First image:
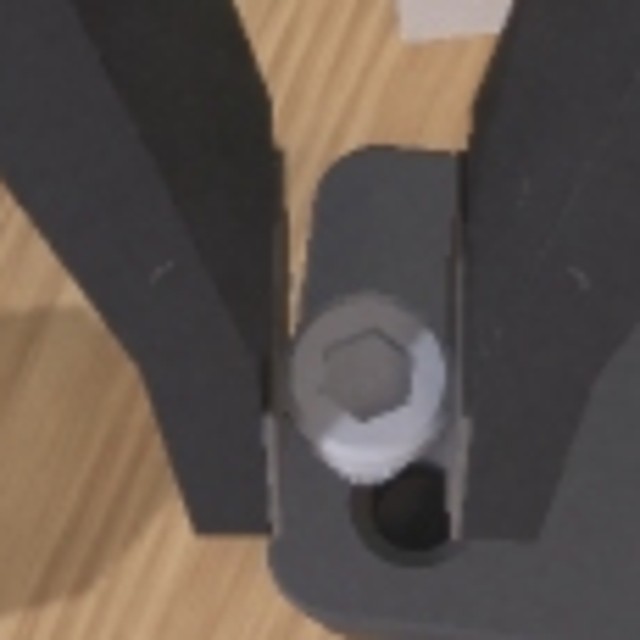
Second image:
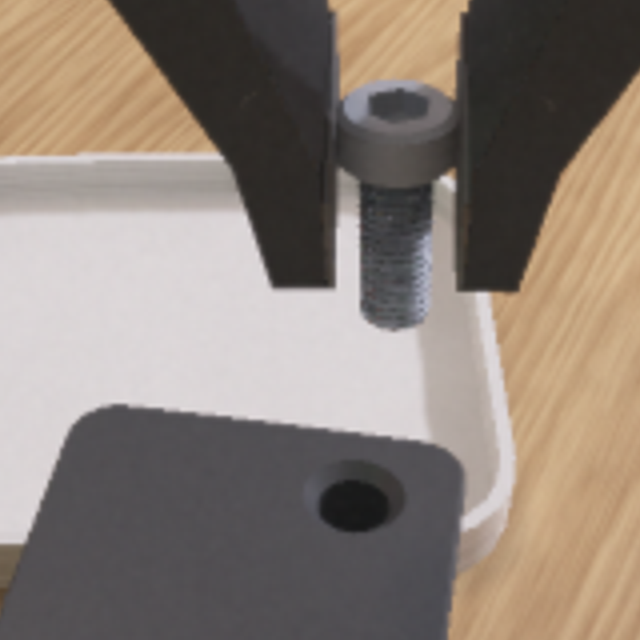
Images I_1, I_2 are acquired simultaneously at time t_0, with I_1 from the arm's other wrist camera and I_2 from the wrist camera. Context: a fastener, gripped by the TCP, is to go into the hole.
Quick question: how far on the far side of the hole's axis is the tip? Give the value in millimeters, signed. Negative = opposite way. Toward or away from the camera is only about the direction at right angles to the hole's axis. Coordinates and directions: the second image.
-1.5
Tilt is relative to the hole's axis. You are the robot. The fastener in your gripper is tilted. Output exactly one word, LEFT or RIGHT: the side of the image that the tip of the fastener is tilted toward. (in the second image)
RIGHT
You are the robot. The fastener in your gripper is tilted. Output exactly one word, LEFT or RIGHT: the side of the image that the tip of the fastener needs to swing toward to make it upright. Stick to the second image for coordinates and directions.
LEFT
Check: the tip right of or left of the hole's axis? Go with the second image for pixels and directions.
Right
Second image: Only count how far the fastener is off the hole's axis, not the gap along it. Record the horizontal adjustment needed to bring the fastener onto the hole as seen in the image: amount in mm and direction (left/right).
3.0 mm left
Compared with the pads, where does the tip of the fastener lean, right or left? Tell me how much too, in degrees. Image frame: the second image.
0 degrees
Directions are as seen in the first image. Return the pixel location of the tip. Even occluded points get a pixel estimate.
(367, 438)
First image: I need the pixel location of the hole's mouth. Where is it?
(416, 502)
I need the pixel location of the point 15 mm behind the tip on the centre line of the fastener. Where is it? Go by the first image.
(367, 405)
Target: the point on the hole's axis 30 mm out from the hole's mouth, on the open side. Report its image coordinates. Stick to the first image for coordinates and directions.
(403, 460)
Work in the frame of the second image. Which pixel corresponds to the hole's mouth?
(354, 495)
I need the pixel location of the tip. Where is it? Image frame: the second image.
(394, 310)
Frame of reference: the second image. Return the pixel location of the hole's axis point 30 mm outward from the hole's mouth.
(367, 314)
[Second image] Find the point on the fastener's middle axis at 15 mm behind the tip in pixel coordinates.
(396, 202)
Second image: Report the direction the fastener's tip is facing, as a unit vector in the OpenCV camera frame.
[-0.01, 0.59, 0.81]
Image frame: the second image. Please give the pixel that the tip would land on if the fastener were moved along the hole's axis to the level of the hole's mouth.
(377, 506)
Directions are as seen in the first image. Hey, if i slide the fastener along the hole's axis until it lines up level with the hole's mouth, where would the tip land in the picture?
(386, 486)
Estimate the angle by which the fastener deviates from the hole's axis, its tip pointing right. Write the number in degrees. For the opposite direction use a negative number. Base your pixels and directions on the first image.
-3
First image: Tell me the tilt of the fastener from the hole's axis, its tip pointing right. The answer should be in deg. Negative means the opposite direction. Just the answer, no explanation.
-3
